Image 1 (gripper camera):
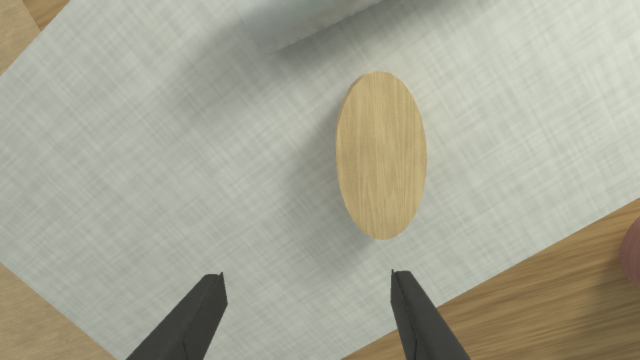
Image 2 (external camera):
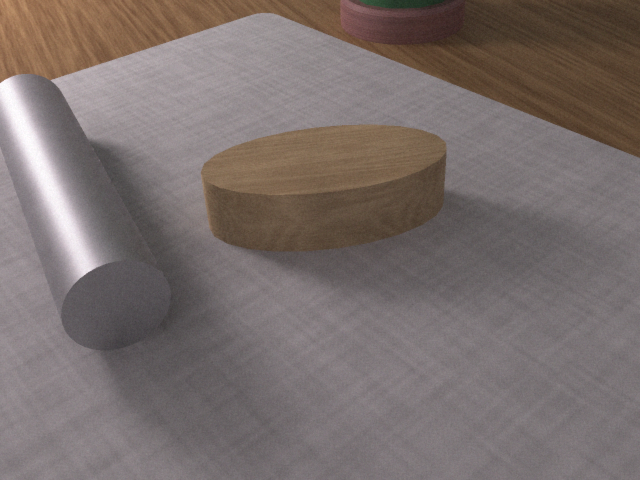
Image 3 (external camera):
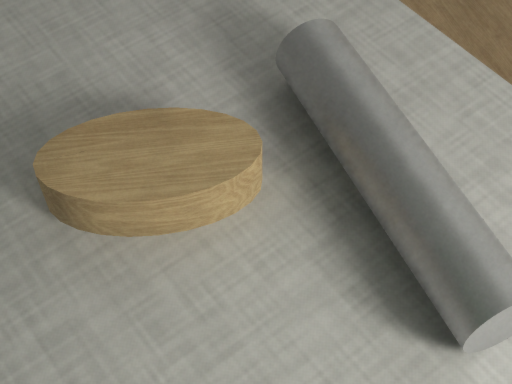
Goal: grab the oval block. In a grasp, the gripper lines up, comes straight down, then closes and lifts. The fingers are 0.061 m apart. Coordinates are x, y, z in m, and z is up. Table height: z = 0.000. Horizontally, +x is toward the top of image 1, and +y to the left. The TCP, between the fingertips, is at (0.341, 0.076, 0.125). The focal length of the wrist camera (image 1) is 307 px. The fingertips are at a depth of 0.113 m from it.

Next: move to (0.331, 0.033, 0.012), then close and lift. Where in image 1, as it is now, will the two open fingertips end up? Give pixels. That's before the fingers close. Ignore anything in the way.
(333, 200) and (418, 198)

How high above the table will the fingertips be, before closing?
0.012 m

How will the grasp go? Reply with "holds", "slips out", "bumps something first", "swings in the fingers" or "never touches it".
holds
